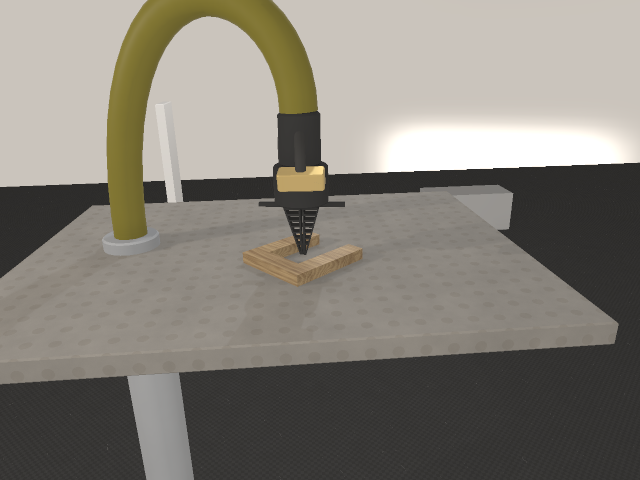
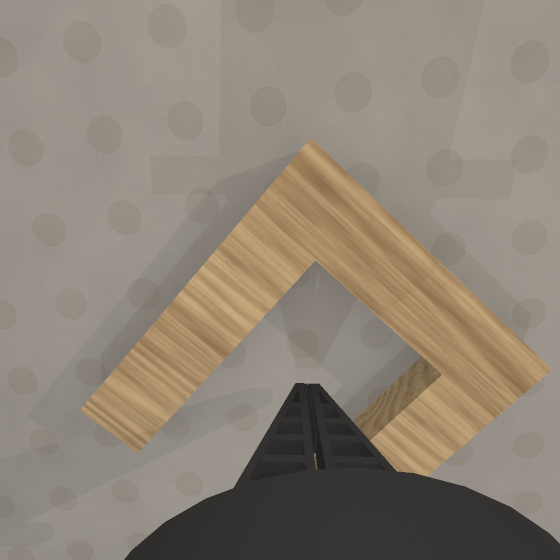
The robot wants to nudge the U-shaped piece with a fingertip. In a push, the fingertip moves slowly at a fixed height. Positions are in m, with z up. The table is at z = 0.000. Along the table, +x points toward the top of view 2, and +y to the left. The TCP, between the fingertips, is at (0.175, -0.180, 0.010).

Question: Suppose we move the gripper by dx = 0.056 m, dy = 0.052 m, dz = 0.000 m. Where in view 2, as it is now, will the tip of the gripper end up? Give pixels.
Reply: (171, 256)

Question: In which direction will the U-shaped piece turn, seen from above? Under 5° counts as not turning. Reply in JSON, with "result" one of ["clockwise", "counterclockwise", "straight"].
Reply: {"result": "clockwise"}
